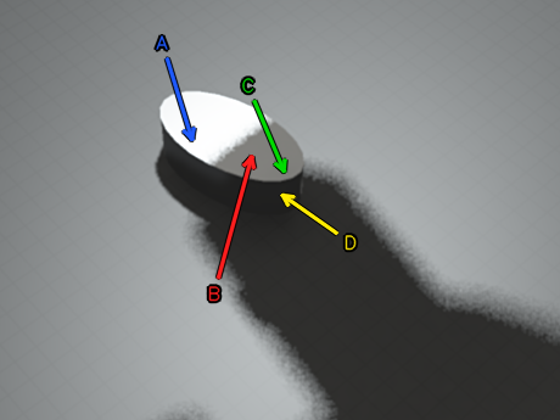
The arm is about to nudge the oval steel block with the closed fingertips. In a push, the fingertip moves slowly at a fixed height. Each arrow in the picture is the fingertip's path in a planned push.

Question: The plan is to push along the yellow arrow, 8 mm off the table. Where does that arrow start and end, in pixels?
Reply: From [336, 232] to [282, 195]

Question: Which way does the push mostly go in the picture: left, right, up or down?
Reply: left

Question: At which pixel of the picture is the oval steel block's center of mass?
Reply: [231, 153]

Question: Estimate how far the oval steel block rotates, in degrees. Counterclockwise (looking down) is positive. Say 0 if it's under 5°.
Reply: 0
